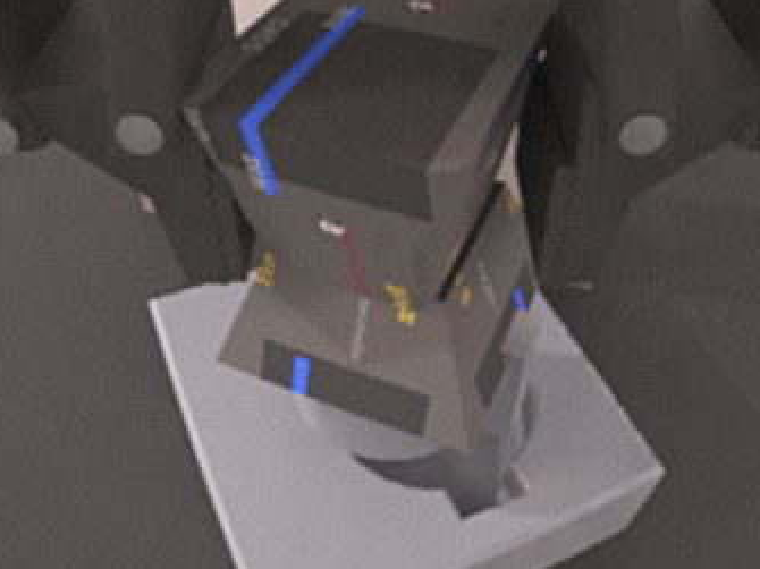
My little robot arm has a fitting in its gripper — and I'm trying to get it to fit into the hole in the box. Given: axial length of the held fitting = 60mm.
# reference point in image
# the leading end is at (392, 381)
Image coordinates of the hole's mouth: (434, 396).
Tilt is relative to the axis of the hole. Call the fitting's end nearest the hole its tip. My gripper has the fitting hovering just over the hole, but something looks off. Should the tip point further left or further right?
Further left.

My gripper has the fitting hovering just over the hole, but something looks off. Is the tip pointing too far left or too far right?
Too far right.

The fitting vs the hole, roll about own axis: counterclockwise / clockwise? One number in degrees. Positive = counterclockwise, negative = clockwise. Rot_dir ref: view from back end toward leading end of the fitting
43

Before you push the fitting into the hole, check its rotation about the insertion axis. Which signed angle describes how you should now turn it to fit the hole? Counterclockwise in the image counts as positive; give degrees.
-43°

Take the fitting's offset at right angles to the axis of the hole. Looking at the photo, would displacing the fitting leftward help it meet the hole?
No

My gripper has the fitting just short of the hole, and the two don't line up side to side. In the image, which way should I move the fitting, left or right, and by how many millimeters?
Right, 6.9 mm

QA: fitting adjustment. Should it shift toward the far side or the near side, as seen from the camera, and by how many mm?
Far side, 3.6 mm

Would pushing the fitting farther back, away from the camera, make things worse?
No

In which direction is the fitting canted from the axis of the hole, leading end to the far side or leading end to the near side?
near side
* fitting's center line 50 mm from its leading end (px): (392, 110)
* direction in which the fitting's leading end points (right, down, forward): [0.00, 0.78, 0.63]
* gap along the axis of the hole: 9.2 mm
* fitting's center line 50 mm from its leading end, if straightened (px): (407, 131)
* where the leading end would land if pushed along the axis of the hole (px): (390, 410)
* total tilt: 5°
